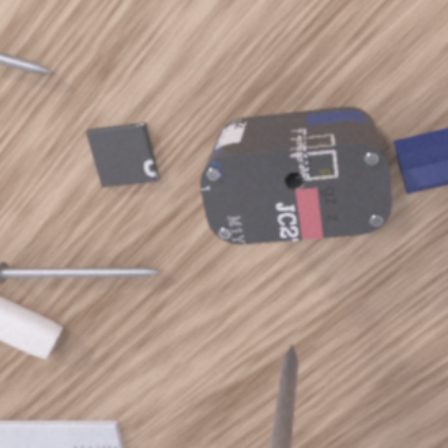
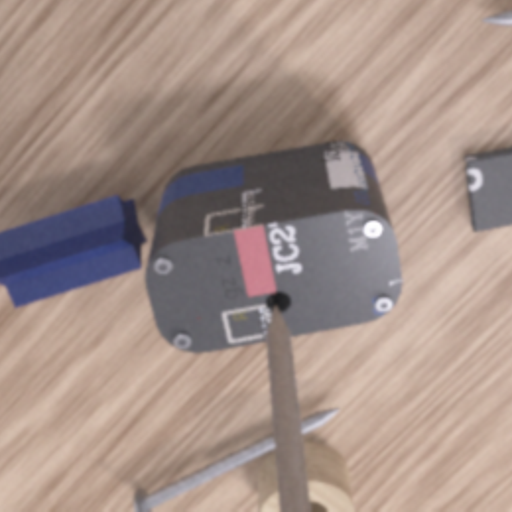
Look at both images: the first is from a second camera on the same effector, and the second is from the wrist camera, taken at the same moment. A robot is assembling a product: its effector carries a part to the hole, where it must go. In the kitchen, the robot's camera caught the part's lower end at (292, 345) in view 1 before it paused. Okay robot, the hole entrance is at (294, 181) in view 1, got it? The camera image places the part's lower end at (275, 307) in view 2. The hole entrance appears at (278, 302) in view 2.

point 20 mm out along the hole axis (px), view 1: (292, 212)
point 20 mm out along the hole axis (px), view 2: (281, 360)
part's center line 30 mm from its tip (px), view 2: (289, 455)
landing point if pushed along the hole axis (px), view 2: (270, 195)
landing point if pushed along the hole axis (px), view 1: (295, 259)
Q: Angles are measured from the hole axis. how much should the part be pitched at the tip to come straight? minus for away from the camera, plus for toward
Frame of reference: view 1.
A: +6°
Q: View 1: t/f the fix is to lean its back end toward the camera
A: false
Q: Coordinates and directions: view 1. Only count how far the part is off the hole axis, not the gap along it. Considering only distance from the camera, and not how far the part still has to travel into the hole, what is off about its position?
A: It is too far from the camera
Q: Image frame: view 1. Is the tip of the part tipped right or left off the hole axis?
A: right
